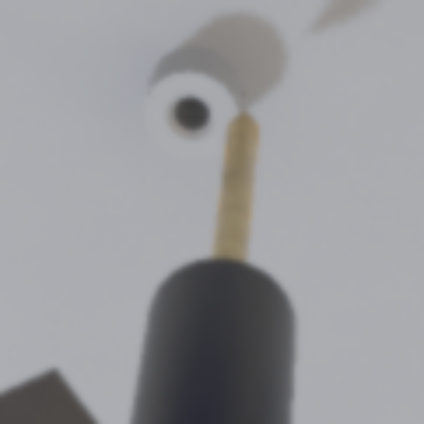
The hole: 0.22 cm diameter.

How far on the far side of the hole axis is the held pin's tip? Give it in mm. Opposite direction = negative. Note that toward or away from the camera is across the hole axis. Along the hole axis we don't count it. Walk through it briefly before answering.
Tip at (245, 112), hole at (191, 116)
Gap along the axis ≈ 1.2 mm
Pushed straight in, it lands at (246, 104)
Its miss has a component of 22.4 px towards the camera
Scale that way ≈ 15.34 px/mm
Offset = 22.4 / 15.34 = 1.5 mm
Answer: -1.5
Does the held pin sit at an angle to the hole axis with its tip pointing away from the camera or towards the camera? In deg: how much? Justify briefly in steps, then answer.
If it were straight, the held pin would be seen about 24° from end-on
It's seen about 21° from end-on
Its tail end leans 24 - 21 = 3° towards the camera, so its tip points away from the camera
Answer: 3° away
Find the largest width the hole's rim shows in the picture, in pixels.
38
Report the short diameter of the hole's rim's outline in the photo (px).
33
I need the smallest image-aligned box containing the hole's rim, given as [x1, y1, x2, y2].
[172, 99, 209, 133]
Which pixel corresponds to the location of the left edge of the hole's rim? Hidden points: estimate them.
(172, 112)
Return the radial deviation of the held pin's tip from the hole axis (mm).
3.4
